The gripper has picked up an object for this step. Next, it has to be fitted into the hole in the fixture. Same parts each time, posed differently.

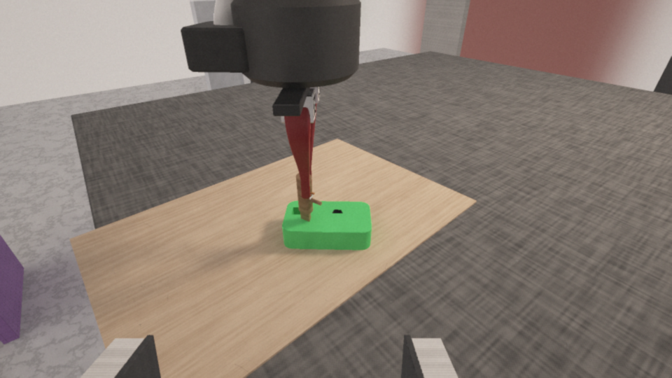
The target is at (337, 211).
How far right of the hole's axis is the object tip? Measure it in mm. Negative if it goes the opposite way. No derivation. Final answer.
-27.4

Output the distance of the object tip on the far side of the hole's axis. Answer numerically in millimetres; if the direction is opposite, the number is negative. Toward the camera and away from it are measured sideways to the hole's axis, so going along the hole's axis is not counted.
-9.6
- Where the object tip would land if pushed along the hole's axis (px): (306, 219)

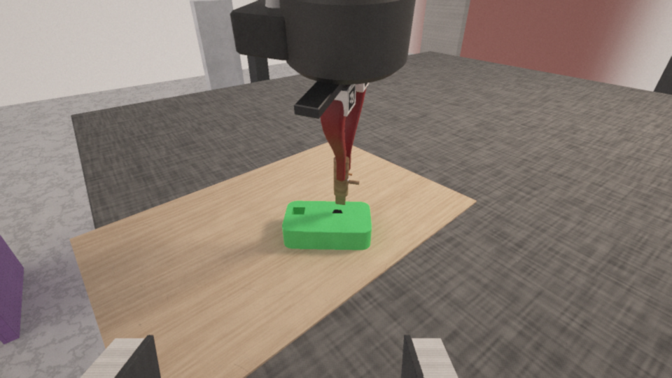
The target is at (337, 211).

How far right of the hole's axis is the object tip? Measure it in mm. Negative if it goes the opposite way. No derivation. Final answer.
2.9

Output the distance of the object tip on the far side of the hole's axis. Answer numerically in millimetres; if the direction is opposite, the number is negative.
-0.3
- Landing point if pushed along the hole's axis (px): (340, 211)

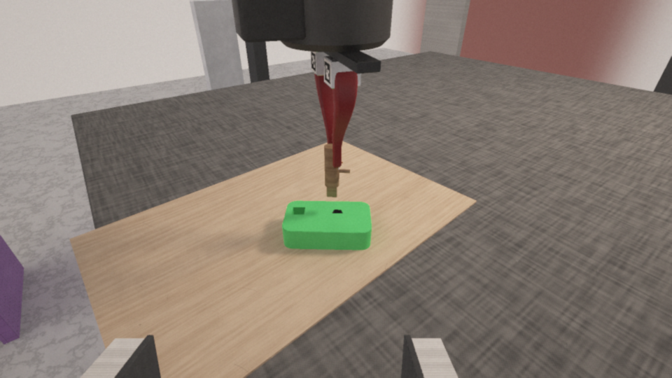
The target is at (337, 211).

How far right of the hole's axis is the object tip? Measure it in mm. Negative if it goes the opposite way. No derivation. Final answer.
-4.6

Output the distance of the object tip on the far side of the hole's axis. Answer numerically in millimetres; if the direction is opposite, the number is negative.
2.4
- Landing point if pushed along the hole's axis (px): (332, 209)

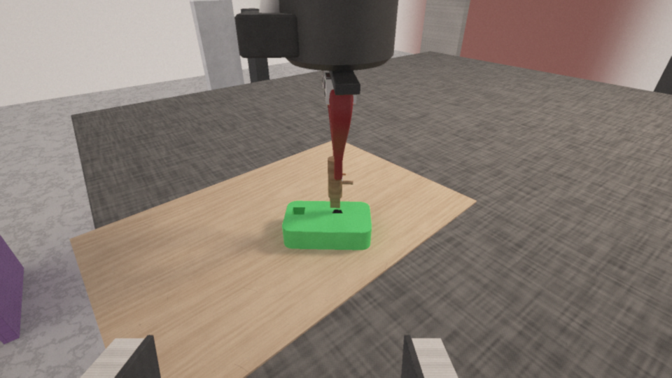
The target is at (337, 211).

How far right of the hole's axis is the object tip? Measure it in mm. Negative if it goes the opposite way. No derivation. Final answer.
-2.0

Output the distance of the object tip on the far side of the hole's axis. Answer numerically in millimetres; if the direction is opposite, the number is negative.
0.4
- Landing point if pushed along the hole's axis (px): (335, 211)

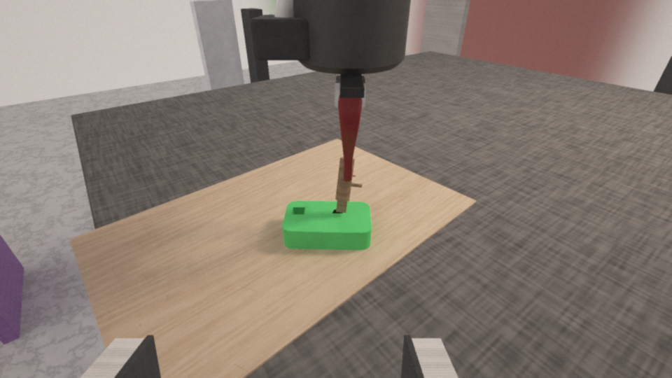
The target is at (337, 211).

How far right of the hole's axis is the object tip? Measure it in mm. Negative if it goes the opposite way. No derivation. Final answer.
3.1

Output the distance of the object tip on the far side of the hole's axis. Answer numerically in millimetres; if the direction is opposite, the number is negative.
-5.0
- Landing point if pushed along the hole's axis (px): (340, 214)

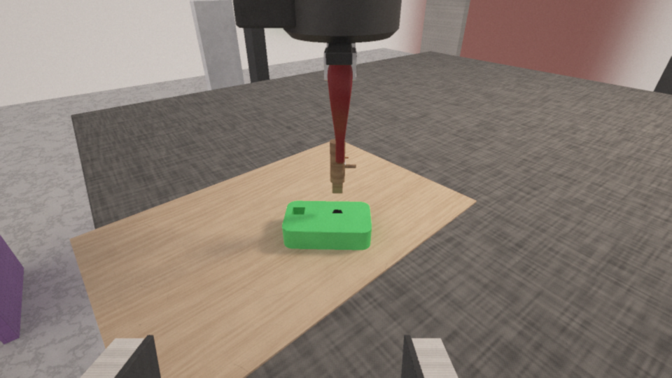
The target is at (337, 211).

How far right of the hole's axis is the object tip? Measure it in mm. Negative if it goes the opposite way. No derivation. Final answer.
0.0

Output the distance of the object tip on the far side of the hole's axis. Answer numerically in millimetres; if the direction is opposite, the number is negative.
0.0
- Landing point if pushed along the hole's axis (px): (337, 211)

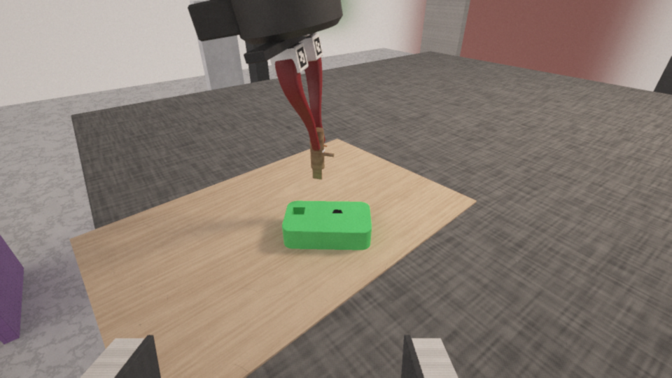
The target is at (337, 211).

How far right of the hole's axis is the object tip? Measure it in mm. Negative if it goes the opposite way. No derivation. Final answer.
-17.0

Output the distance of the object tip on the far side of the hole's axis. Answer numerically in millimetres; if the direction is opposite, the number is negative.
24.2
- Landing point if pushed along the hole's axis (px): (318, 196)

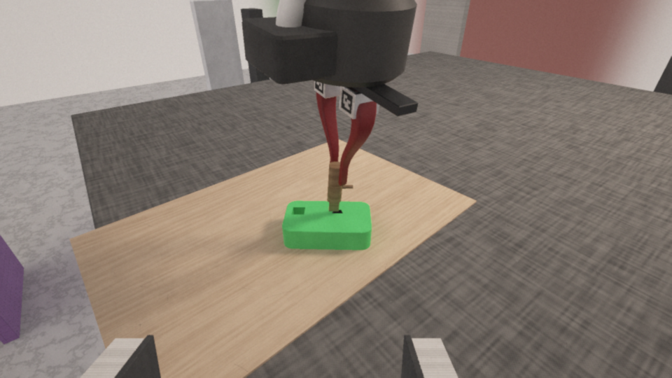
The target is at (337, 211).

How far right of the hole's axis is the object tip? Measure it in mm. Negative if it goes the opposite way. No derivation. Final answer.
-3.6

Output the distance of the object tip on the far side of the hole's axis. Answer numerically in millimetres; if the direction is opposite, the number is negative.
-1.3
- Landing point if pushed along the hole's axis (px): (333, 212)
